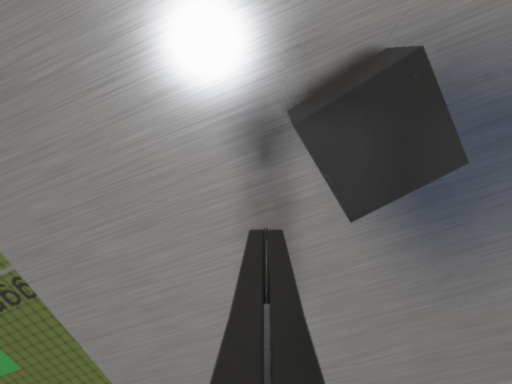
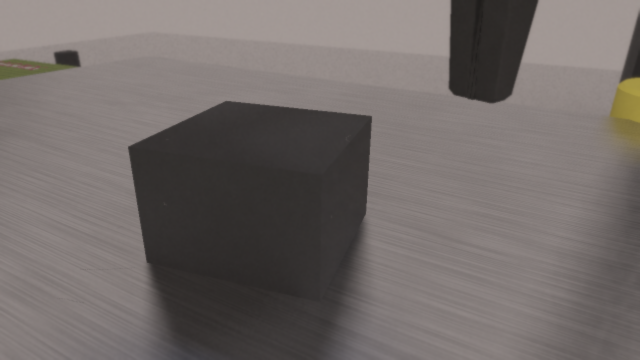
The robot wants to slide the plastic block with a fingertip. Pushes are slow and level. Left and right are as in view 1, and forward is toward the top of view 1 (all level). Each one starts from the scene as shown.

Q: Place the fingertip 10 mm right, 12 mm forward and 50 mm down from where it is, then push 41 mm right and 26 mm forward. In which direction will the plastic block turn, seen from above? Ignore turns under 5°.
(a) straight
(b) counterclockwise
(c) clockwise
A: a

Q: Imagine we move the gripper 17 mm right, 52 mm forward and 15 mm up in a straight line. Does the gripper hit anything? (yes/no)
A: no

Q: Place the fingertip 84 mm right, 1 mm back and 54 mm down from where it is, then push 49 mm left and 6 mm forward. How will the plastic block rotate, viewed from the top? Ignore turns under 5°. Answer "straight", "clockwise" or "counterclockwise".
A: clockwise

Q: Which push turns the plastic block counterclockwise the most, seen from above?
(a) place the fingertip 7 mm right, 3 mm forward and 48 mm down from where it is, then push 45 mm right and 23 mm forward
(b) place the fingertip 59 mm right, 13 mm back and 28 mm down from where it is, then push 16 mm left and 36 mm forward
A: (a)

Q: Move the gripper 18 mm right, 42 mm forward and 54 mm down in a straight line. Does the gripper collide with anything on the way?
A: Yes.

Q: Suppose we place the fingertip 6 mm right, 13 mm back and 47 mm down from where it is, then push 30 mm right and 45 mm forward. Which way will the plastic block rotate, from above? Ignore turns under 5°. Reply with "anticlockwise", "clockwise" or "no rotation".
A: clockwise

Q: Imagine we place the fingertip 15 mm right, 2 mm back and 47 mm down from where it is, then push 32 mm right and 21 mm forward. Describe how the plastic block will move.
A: It slides, and turns counterclockwise by about 15° (seen from above).
